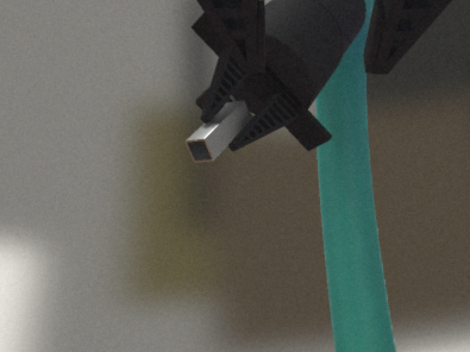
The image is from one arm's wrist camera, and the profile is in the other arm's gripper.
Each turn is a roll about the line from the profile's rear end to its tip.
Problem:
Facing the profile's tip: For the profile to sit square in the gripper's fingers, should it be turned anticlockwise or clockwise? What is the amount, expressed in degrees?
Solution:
anticlockwise, 25 deg

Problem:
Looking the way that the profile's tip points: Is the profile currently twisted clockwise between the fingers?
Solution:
no

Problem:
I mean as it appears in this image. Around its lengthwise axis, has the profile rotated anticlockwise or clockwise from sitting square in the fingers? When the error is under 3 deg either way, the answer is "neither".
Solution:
clockwise

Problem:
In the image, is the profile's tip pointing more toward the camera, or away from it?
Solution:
toward

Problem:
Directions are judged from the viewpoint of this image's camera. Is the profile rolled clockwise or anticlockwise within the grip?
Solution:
clockwise
